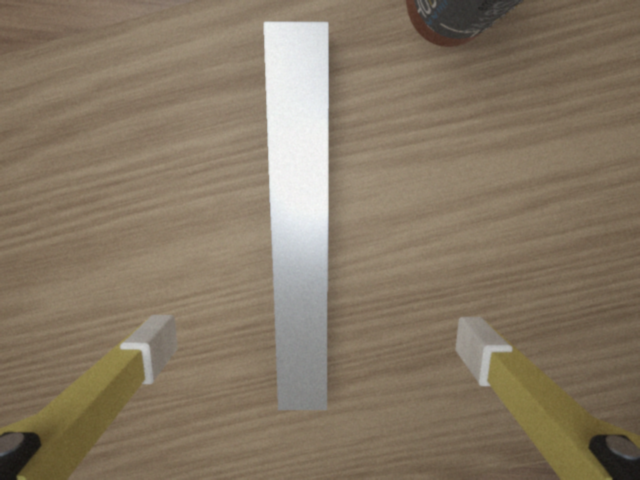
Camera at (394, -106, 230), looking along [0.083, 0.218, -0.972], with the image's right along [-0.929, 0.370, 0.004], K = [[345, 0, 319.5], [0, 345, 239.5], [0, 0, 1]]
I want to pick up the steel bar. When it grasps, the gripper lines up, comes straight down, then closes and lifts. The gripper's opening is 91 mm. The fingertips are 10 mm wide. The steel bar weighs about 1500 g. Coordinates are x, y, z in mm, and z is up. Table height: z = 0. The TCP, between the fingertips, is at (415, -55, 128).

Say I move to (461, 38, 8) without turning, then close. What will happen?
It swings in the fingers, since they grip too far from its center of mass.
